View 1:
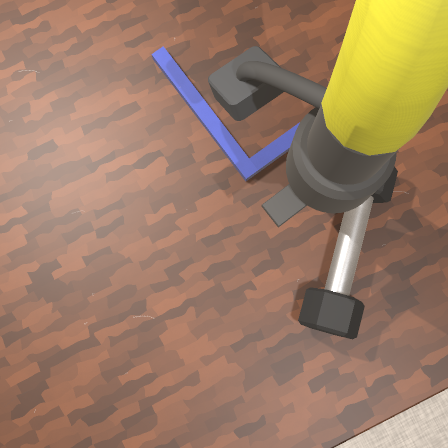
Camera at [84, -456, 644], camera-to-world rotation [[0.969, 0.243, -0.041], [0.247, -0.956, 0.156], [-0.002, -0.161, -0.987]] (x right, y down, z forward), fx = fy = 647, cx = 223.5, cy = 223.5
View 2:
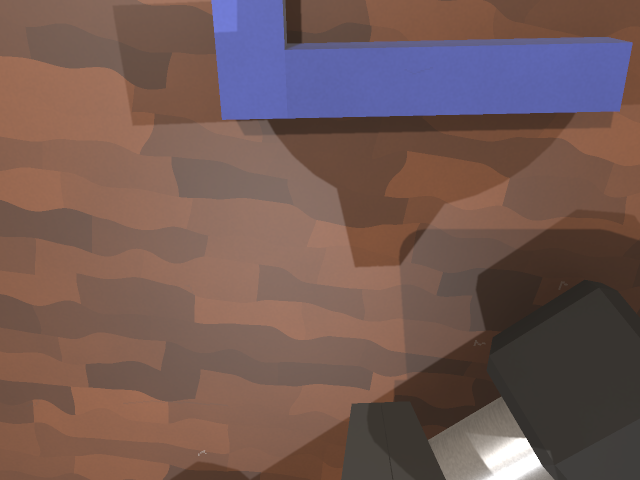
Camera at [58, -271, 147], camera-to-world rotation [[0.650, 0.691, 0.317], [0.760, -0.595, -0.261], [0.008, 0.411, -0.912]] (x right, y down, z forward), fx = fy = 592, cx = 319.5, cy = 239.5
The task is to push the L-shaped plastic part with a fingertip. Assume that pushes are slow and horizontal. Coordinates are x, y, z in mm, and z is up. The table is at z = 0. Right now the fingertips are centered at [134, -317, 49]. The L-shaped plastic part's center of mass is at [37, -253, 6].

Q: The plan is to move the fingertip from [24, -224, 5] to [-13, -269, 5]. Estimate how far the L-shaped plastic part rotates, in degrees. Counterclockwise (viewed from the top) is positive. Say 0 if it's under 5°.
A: 23
